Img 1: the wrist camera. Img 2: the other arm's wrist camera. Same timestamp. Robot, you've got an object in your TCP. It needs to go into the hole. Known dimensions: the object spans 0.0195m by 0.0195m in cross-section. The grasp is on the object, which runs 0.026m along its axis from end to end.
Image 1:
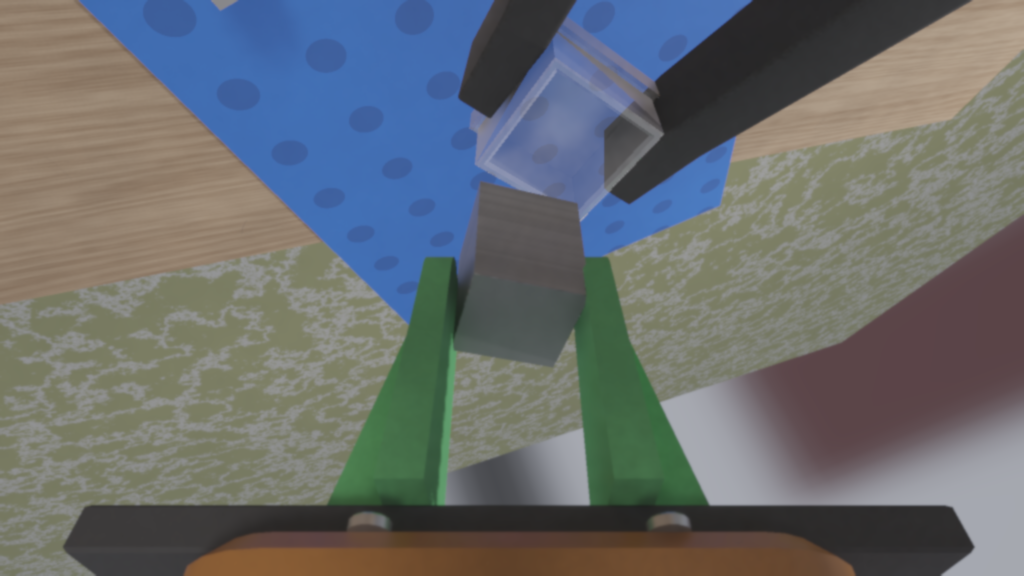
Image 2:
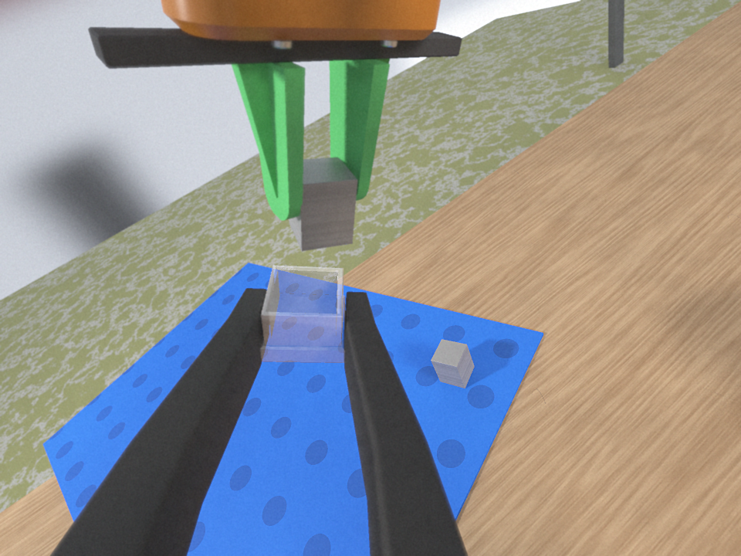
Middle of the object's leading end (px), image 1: [516, 230]
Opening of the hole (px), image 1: [567, 150]
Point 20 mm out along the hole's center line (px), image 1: [574, 206]
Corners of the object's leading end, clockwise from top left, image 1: [480, 180], [577, 202], [547, 273], [459, 255]
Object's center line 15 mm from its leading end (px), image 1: [516, 280]
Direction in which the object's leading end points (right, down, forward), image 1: [0.00, -0.70, 0.72]
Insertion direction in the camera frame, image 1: [0.00, -0.70, 0.72]
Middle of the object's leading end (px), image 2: [320, 233]
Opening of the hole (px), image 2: [305, 288]
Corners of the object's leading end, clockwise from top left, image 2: [289, 223], [336, 217], [352, 243], [301, 251]
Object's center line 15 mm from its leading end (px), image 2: [320, 198]
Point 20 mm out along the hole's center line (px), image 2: [305, 246]
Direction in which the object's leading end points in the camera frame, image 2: [-0.09, 0.78, 0.62]
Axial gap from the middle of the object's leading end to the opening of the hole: 17.3 mm
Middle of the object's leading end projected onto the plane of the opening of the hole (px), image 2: [319, 268]
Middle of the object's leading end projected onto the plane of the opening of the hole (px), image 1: [515, 181]
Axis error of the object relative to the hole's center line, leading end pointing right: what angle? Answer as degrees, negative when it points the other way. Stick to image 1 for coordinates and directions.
0
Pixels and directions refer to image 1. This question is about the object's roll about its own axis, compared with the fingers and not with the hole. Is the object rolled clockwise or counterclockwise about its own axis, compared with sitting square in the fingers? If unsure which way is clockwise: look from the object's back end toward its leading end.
Clockwise
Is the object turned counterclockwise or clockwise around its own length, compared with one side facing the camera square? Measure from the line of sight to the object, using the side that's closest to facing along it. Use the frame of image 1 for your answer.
Clockwise
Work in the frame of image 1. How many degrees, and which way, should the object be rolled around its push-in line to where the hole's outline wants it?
19° clockwise.
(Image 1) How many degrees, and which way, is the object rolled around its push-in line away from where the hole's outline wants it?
19° counterclockwise.
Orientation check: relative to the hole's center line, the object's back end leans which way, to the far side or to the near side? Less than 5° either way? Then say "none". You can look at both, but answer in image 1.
none
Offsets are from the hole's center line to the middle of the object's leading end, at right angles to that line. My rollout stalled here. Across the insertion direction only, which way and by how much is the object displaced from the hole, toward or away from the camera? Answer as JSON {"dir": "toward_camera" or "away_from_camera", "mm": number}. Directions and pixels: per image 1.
{"dir": "away_from_camera", "mm": 6.9}
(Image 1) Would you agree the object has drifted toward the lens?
No
